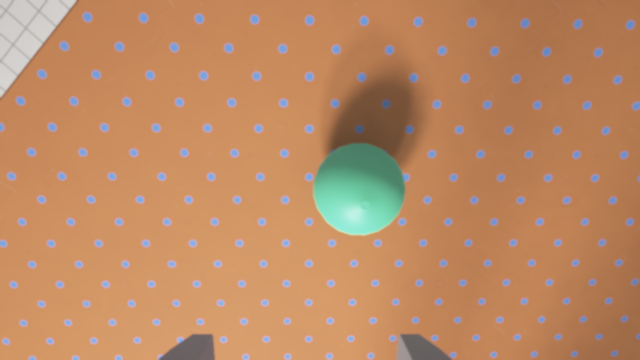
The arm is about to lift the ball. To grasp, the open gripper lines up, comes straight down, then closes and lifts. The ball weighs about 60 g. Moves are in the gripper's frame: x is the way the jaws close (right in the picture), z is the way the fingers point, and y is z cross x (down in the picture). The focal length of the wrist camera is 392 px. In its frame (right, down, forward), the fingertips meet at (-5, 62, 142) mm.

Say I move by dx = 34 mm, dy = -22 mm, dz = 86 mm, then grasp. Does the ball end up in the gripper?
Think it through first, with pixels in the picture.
Open fingertips: (309, 206) and (427, 207)
Their height above the table: 61 mm
Way in: clear.
Between the pads: nothing. They close 3 mm short of it.
Answer: No.

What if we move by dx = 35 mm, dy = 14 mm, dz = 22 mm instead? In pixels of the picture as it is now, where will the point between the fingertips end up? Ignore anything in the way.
(387, 341)

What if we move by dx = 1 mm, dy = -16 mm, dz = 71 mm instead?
(308, 228)

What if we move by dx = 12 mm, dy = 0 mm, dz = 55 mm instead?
(330, 272)

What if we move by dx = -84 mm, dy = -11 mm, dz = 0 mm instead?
(65, 327)
